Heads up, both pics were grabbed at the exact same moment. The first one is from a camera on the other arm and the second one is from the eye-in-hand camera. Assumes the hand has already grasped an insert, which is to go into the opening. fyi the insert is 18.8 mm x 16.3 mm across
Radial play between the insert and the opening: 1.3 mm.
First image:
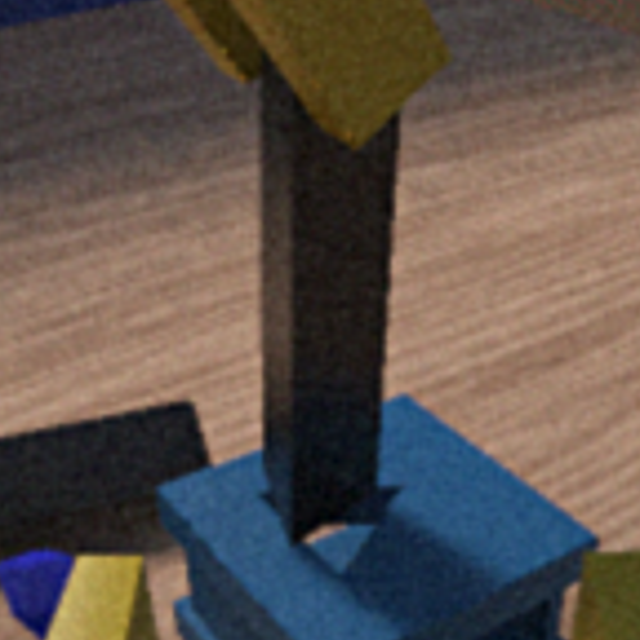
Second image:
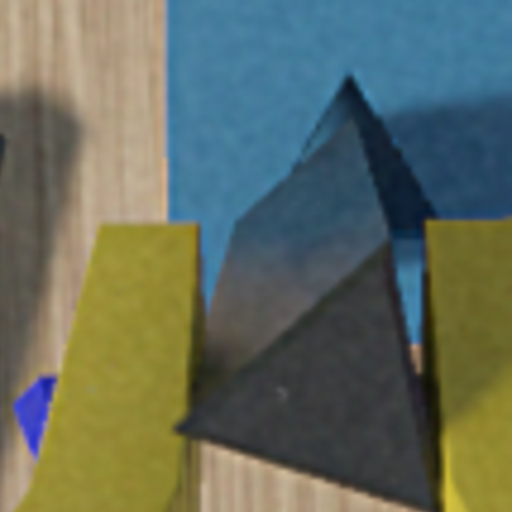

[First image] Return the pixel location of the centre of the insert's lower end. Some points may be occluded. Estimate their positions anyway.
(310, 507)
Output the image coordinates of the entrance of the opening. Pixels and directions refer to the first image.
(333, 515)
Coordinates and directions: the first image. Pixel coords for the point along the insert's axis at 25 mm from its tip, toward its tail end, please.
(312, 375)
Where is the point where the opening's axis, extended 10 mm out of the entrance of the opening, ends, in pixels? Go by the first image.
(333, 463)
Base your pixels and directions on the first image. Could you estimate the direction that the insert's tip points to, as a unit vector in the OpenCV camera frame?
[-0.05, 0.80, 0.60]
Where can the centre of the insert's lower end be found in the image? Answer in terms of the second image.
(324, 202)
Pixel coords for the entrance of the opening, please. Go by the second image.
(351, 183)
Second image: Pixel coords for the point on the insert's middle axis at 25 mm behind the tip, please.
(326, 234)
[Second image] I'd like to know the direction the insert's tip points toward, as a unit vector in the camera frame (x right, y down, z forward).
[-0.02, -0.03, 1.00]
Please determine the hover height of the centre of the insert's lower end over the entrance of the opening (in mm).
1
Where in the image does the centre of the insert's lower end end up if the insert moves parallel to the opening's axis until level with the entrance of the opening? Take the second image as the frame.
(324, 201)
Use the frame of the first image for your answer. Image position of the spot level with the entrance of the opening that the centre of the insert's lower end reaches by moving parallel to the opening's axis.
(310, 509)
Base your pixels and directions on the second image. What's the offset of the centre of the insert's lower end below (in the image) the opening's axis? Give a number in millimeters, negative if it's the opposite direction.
2
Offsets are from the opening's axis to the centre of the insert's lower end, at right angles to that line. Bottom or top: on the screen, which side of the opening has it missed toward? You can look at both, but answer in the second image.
bottom
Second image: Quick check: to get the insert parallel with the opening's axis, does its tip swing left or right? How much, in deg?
3 deg right
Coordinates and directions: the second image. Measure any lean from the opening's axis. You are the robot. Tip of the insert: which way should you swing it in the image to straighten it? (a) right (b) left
a
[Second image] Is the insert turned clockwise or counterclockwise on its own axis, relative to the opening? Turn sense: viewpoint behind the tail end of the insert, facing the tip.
Clockwise
